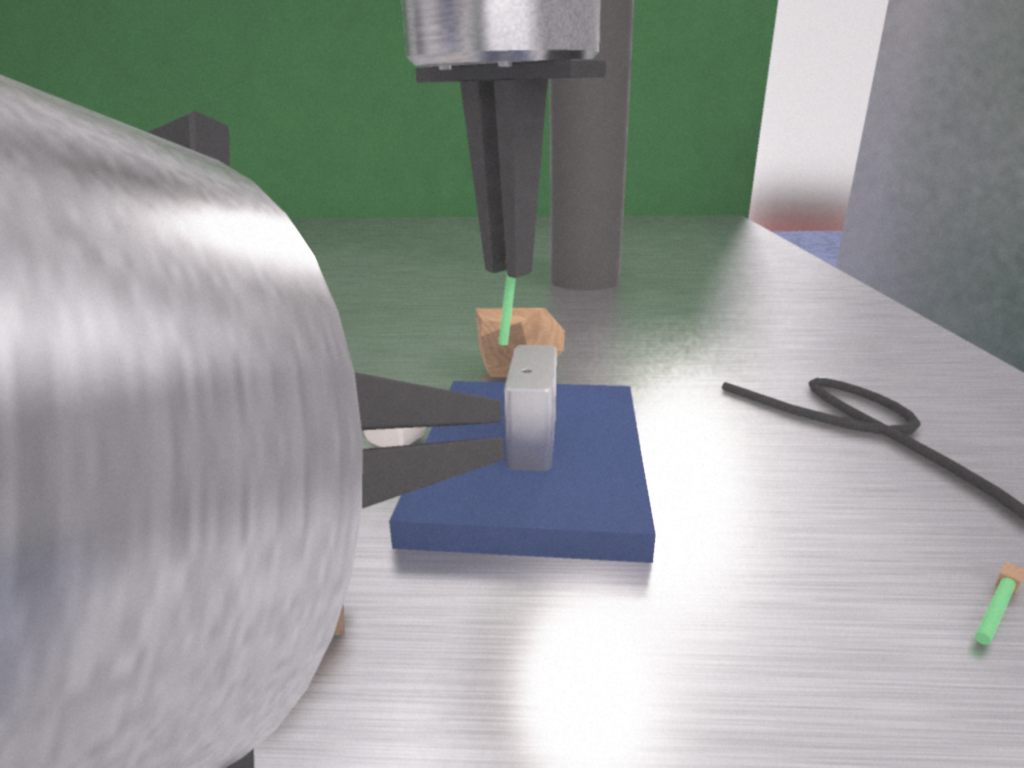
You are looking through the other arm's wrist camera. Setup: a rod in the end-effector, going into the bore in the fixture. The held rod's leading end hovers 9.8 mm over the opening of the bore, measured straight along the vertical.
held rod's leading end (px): (503, 343)
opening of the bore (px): (526, 370)
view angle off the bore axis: 67 degrees
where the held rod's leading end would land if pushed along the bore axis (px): (503, 362)
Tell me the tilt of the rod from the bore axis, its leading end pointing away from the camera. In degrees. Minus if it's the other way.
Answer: -9
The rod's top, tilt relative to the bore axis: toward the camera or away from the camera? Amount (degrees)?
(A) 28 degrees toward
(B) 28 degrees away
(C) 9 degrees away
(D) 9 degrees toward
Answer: C
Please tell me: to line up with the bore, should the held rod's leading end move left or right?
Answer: right
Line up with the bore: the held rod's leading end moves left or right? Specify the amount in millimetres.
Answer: right, 11.1 mm
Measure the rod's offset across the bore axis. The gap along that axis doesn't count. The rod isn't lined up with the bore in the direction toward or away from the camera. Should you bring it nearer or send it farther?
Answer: Nearer
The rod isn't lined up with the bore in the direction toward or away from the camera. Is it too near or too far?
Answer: Too far
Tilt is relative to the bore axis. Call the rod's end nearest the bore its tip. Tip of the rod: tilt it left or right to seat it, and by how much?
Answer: Right by 8°
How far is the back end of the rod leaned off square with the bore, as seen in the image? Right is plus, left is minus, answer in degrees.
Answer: 8°
